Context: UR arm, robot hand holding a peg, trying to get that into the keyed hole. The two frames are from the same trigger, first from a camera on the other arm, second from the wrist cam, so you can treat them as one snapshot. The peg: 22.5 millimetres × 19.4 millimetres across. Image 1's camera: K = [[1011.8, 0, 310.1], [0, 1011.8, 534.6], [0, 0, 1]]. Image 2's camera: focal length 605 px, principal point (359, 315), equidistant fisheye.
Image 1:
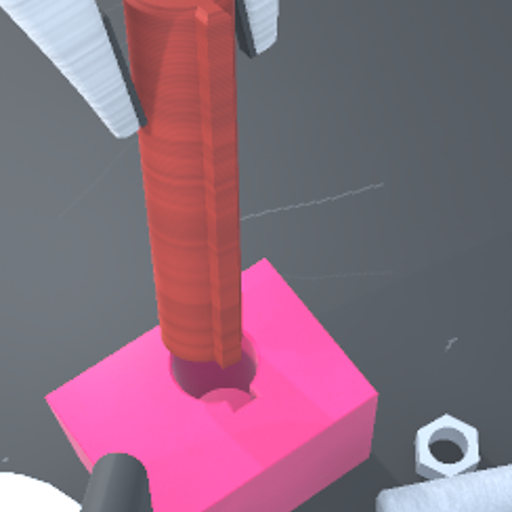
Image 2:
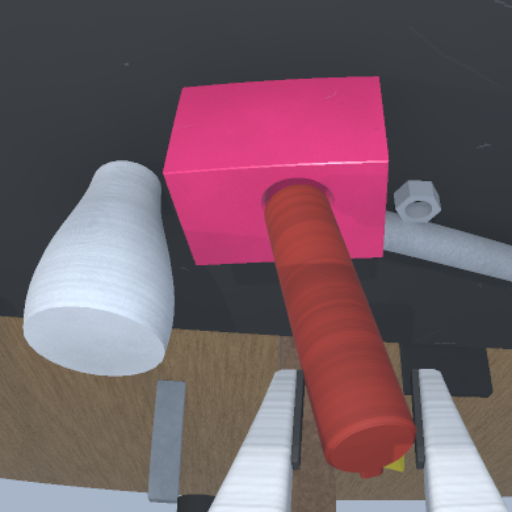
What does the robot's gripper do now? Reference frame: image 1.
Tilt the peg's rear end 6° left and 17° to the near side, pivoting on its tip. Shift the peg 1.8 mm right and 3.8 mm to the near side. Then push it straight in.
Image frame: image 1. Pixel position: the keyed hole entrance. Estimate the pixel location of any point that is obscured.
(214, 361)
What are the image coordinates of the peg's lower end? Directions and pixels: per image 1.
(202, 336)
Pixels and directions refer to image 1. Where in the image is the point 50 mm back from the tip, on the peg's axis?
(189, 149)
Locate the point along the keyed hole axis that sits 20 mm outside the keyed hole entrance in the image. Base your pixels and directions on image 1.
(206, 319)
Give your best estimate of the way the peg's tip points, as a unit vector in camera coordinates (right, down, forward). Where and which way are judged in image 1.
[-0.04, 0.58, 0.81]
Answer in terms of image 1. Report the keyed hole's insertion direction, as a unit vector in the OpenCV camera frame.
[0.00, 0.31, 0.95]
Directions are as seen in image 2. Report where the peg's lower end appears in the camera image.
(296, 210)
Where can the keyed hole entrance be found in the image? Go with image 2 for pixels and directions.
(298, 203)
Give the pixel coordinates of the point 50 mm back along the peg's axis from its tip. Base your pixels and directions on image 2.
(335, 333)
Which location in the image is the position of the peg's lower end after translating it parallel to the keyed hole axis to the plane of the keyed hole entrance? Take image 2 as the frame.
(296, 193)
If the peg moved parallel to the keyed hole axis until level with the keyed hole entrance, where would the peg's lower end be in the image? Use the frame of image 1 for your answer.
(204, 349)
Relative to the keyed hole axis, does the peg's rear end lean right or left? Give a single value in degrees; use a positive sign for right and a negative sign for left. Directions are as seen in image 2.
+11
